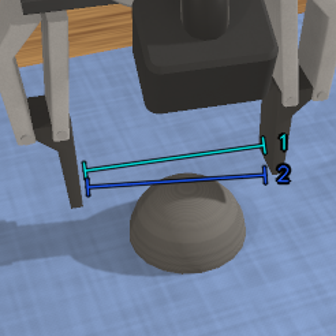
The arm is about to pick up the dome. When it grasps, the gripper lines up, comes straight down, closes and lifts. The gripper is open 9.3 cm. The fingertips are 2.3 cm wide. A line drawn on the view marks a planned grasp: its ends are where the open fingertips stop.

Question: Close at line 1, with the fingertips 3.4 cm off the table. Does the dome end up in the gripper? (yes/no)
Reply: no
